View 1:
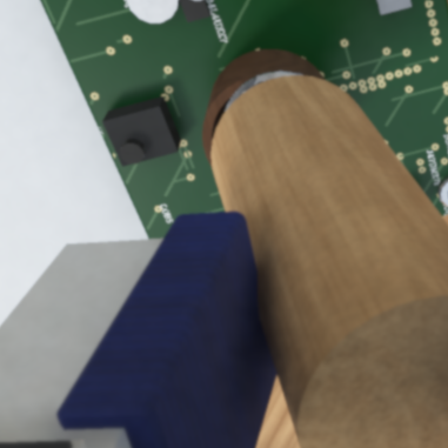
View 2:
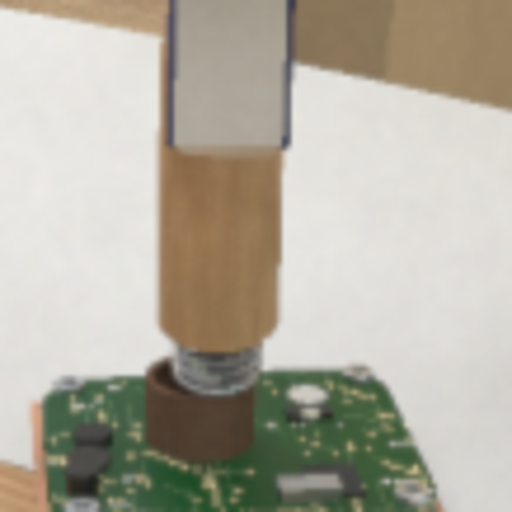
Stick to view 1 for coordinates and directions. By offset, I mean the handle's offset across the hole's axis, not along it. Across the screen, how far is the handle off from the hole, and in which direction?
0.9 mm to the right
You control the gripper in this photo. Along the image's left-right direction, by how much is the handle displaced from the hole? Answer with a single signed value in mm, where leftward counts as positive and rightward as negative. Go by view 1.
-0.9 mm
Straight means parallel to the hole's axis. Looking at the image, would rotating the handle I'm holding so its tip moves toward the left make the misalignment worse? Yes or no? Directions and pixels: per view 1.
Yes
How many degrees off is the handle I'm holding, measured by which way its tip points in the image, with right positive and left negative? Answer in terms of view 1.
-11°
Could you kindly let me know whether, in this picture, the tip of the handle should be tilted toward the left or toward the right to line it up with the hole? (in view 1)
The tip should be tilted toward the right.
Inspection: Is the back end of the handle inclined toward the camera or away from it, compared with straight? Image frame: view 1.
The back end is inclined 2° toward the camera.
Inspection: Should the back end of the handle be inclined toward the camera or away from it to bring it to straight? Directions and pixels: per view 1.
The back end should be inclined 2° away from the camera.
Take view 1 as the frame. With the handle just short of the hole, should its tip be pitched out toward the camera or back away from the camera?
Out toward the camera
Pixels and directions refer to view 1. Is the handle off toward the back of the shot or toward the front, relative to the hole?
Toward the front
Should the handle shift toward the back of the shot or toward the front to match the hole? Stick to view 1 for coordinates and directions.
Toward the back
